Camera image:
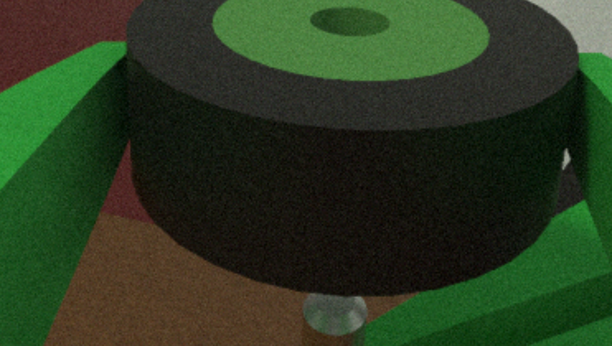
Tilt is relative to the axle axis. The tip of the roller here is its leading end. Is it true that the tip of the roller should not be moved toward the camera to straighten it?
Yes
